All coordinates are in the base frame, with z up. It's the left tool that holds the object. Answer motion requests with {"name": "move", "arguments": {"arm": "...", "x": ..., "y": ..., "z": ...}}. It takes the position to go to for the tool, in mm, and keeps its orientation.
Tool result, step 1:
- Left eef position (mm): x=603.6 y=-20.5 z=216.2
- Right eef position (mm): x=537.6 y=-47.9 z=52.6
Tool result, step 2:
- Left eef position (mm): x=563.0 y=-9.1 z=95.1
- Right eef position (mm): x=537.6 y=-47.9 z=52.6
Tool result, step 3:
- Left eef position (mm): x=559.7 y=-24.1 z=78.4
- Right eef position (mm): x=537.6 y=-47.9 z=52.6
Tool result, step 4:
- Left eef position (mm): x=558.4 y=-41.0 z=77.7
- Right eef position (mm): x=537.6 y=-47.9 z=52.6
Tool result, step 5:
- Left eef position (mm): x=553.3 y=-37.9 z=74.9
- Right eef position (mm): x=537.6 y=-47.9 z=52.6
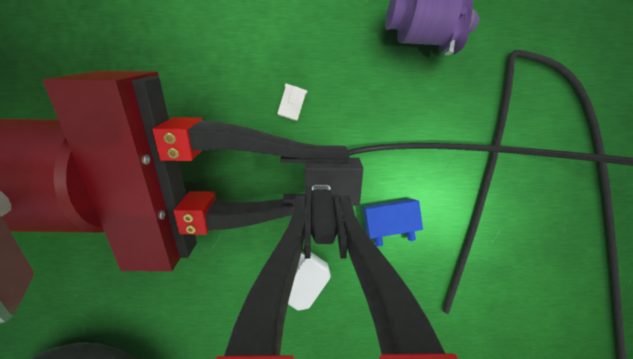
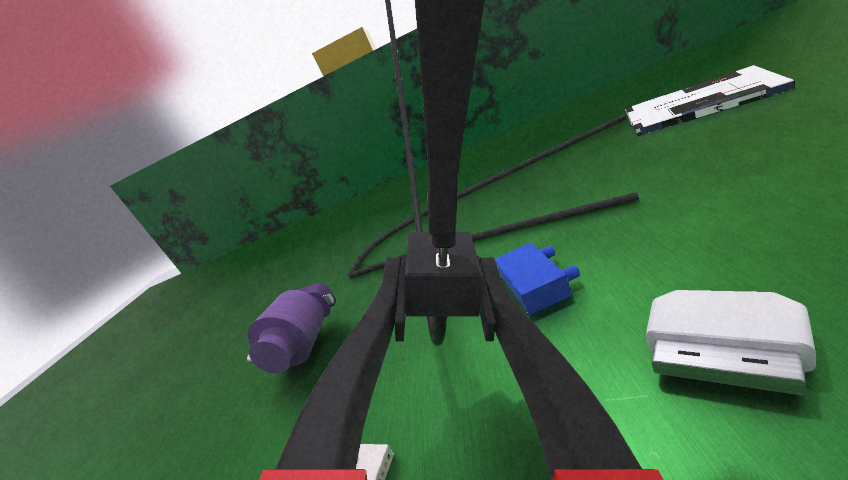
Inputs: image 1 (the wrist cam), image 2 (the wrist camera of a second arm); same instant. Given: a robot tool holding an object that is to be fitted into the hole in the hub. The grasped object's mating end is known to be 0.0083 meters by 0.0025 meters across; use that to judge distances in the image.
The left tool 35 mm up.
{"name": "move", "arguments": {"arm": "left", "x": 553.3, "y": -37.9, "z": 109.9}}
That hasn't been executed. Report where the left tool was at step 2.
x=563.0 y=-9.1 z=95.1
